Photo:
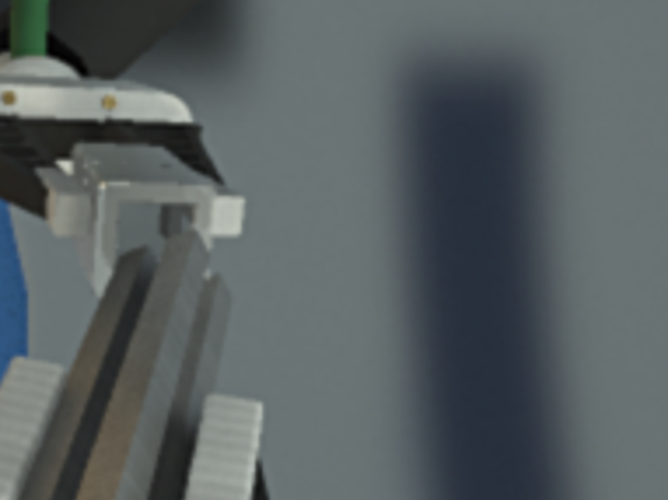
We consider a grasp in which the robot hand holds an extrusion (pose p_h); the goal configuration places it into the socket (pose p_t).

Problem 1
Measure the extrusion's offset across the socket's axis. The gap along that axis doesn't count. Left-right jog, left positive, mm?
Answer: -1.4 mm
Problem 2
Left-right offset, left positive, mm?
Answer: 1.4 mm
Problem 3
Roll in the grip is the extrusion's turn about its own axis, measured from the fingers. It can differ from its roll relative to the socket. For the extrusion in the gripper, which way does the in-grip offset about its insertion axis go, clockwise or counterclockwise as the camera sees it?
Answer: counterclockwise
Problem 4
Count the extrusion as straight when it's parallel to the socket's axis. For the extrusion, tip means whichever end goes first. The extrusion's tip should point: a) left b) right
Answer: a
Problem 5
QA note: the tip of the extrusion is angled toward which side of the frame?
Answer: Right
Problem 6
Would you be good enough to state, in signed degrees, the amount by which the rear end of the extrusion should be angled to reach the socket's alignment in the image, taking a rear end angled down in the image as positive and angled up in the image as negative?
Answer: -13°
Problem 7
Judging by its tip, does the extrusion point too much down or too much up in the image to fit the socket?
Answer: up
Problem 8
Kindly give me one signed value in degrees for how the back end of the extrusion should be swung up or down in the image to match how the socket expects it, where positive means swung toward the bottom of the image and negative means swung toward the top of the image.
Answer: -13°
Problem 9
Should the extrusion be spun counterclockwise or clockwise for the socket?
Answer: Clockwise
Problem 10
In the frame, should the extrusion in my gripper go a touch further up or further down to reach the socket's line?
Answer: down
